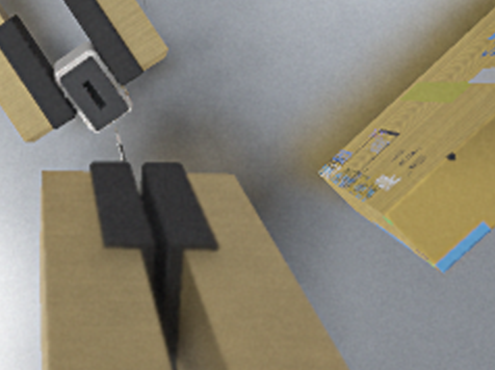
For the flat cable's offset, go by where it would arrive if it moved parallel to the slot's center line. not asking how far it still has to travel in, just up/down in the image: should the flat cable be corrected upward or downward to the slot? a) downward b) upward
b

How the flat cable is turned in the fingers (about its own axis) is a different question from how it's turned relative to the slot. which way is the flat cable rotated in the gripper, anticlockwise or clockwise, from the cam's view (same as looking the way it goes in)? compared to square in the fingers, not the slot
anticlockwise

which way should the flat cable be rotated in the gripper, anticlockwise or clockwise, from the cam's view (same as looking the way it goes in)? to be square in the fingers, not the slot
clockwise

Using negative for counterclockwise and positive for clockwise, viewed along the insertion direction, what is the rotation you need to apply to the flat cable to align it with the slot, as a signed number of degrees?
-22°

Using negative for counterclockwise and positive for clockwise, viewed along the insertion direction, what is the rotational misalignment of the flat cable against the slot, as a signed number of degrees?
+22°

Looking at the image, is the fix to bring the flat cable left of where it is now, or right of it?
The fix is to bring it left.

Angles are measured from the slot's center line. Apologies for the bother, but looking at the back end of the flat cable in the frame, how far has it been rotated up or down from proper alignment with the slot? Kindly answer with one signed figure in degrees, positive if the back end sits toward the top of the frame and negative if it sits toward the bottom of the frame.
-6°

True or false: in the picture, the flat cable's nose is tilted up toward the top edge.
True
